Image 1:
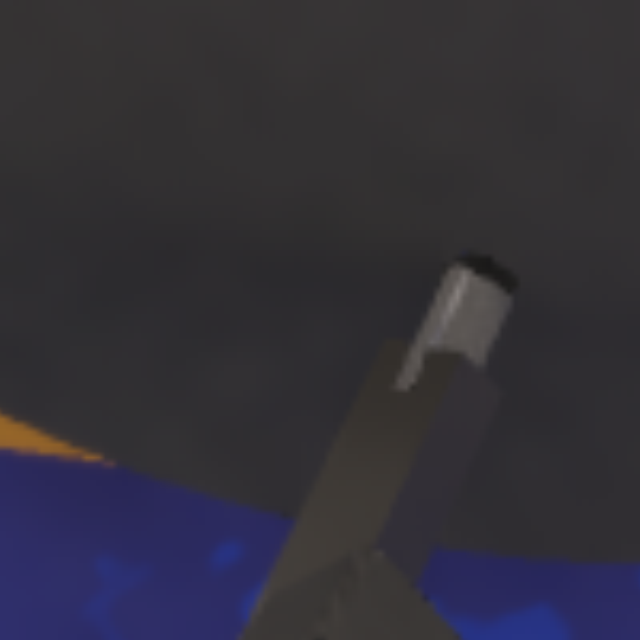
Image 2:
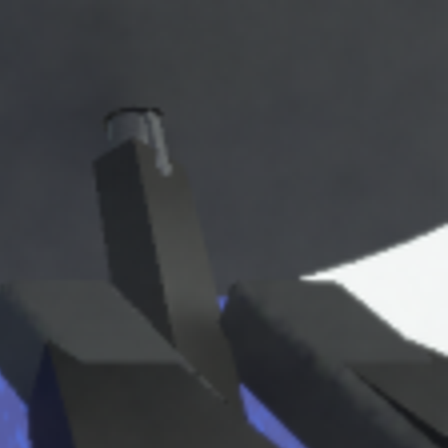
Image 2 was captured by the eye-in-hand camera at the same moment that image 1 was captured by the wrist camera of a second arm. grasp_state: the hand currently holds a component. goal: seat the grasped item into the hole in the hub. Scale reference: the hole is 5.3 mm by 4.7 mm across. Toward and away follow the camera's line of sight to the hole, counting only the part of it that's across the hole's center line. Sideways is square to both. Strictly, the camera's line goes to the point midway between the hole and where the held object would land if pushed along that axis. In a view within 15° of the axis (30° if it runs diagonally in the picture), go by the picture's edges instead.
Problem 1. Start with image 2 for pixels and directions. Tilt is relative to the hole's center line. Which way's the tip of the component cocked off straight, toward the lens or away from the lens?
Away
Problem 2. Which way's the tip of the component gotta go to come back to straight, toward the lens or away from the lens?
Toward
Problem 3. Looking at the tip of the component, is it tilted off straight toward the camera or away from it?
Away
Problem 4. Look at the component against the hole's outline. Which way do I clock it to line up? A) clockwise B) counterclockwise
A
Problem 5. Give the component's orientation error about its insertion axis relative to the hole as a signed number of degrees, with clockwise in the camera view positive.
-27°
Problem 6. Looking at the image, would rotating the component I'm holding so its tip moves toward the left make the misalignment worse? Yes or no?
No
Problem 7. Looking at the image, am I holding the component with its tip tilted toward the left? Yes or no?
No
